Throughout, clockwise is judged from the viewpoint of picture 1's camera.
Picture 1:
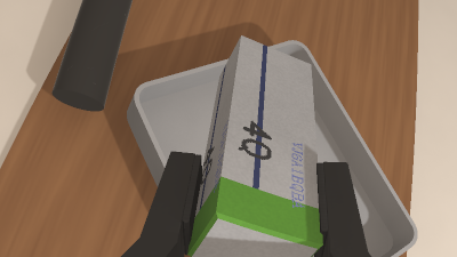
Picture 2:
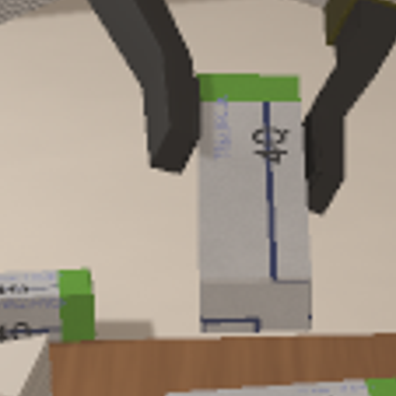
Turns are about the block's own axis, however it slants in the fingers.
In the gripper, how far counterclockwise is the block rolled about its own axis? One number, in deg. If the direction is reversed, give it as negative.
-22

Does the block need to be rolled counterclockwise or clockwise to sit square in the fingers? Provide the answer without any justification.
Counterclockwise

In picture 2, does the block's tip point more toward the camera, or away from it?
Toward
